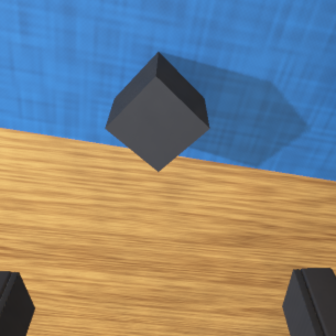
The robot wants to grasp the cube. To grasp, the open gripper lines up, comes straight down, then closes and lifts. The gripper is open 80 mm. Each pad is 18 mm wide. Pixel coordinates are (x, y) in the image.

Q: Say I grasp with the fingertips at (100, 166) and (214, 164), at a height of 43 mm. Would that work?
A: No.
